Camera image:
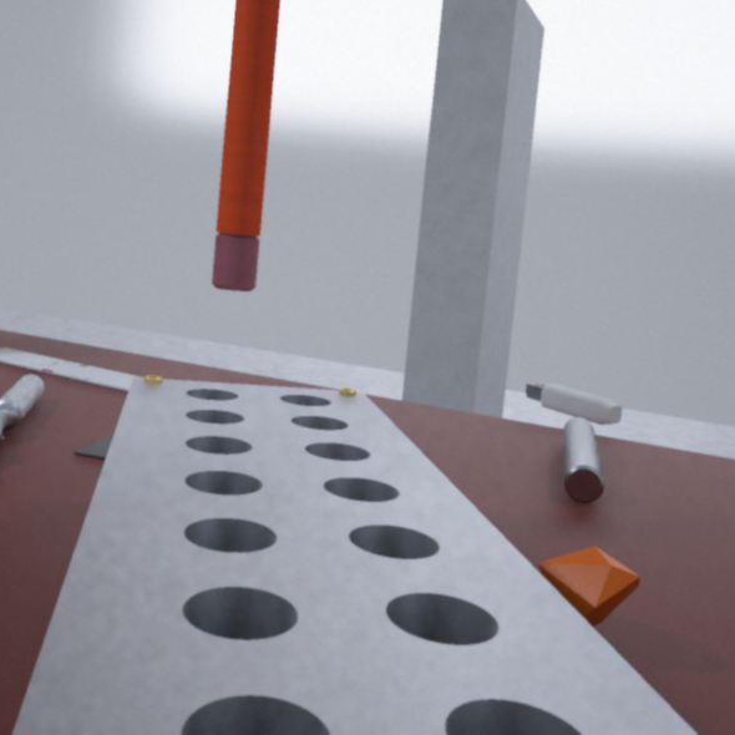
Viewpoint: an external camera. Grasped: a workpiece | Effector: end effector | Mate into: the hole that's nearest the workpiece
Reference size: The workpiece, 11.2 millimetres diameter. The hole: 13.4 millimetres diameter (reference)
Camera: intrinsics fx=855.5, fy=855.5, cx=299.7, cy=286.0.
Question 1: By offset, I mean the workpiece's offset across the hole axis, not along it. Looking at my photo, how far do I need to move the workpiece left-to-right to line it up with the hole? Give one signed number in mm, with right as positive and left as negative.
-3 mm
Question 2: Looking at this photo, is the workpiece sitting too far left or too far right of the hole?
It's sitting too far right.
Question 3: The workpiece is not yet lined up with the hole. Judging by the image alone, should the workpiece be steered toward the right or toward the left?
Toward the left
